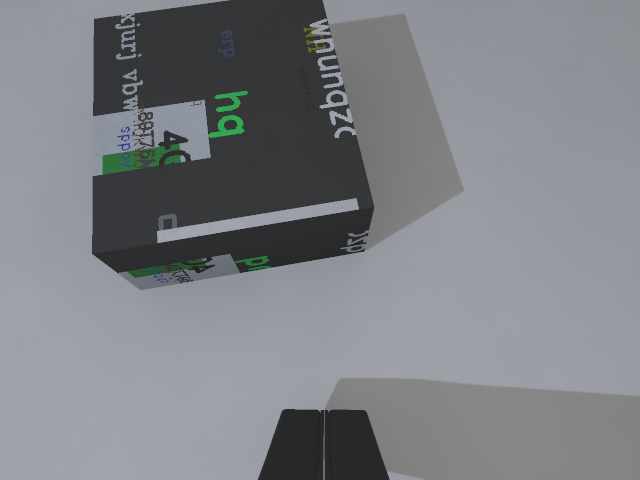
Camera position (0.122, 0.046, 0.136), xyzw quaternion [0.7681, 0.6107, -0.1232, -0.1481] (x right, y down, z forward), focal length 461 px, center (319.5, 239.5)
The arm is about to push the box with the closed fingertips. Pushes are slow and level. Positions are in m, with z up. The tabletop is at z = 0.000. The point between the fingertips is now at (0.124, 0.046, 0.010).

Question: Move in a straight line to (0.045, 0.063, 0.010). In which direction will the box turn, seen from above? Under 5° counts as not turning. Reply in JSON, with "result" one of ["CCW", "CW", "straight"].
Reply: {"result": "CCW"}

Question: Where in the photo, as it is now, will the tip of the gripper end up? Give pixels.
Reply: (319, 161)

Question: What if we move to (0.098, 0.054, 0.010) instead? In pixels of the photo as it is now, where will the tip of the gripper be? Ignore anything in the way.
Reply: (331, 328)

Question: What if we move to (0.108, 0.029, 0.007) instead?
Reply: (247, 390)

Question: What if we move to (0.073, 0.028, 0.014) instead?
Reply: (221, 259)

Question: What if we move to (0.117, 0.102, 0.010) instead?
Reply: (523, 358)
